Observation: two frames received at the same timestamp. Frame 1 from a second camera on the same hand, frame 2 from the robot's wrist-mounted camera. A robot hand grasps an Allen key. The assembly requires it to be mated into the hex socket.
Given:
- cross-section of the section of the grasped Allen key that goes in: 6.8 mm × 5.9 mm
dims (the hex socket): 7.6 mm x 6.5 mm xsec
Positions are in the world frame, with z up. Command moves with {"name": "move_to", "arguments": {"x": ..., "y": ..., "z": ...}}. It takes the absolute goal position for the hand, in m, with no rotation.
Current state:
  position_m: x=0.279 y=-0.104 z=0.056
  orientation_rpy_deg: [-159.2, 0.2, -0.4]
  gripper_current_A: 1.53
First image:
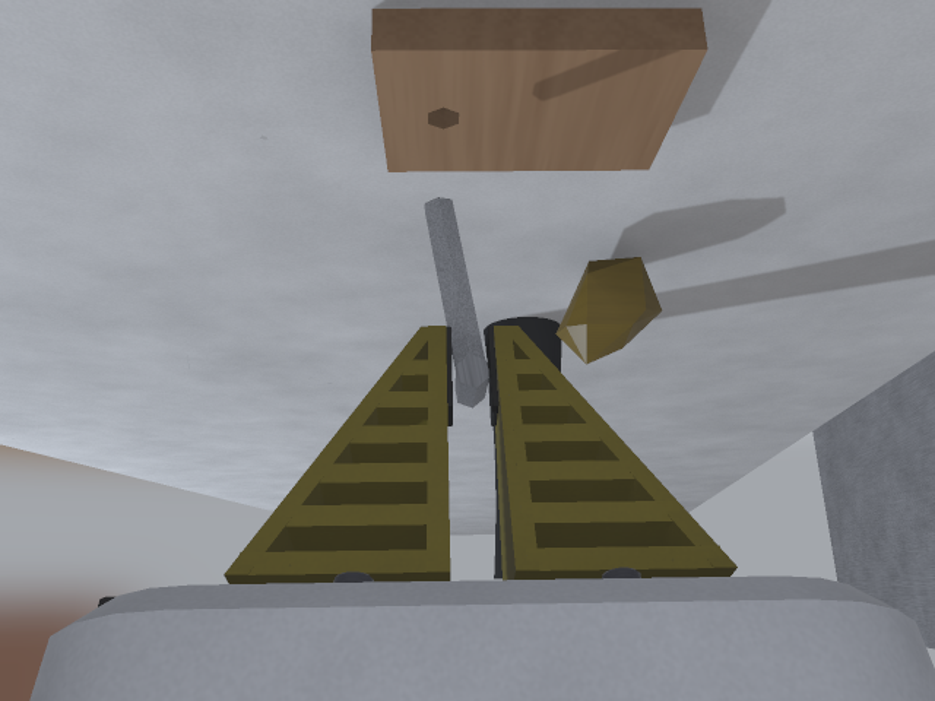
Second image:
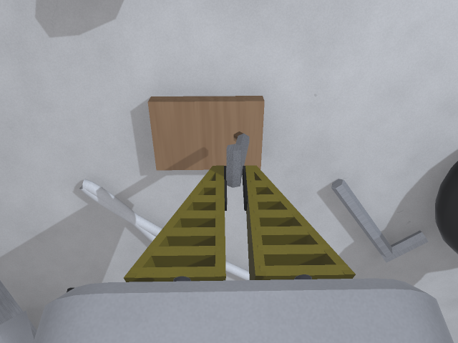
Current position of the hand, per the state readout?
x=0.279 y=-0.104 z=0.056

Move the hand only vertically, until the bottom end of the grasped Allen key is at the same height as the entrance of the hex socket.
{"name": "move_to", "arguments": {"x": 0.279, "y": -0.104, "z": 0.039}}

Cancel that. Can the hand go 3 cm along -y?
{"name": "move_to", "arguments": {"x": 0.279, "y": -0.134, "z": 0.056}}
